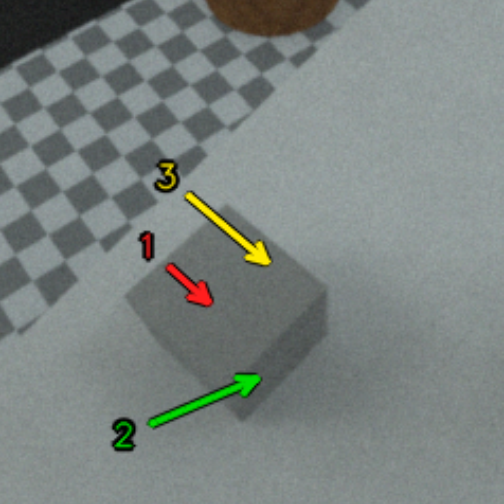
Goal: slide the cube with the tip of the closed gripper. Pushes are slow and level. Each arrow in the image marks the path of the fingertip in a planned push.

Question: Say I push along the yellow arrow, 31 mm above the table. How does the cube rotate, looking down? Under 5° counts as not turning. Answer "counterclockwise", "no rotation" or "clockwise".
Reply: clockwise
